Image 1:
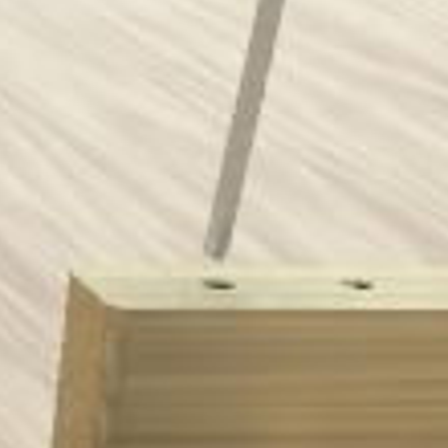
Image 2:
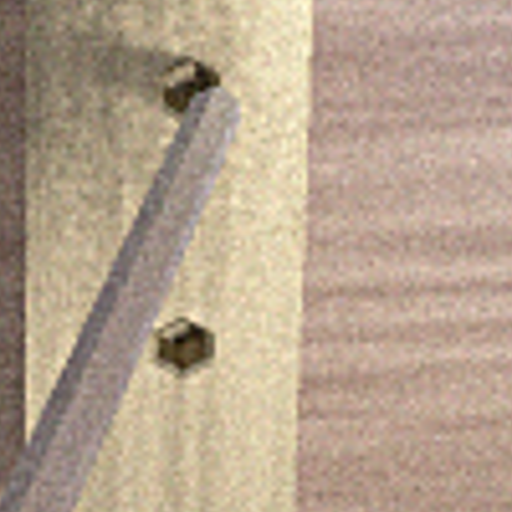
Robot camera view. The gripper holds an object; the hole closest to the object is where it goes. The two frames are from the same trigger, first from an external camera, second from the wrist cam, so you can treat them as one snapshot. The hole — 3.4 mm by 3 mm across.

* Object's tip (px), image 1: (214, 254)
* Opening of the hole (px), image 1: (218, 283)
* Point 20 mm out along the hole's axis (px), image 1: (240, 105)
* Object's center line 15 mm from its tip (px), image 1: (242, 131)
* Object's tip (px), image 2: (217, 108)
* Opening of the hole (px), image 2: (188, 91)
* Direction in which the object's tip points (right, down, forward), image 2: [0.20, -0.26, 0.95]
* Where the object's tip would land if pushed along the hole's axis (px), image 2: (215, 89)
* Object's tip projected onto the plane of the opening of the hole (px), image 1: (211, 279)

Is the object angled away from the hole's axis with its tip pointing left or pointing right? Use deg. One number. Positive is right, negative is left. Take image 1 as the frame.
-5

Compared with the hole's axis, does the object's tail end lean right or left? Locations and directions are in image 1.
Right

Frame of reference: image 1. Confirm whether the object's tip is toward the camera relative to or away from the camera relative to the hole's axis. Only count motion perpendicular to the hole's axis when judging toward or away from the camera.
Away

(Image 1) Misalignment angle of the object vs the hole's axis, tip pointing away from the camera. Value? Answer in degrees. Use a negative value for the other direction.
+11

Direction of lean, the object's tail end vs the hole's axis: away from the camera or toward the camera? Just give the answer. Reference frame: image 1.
Toward
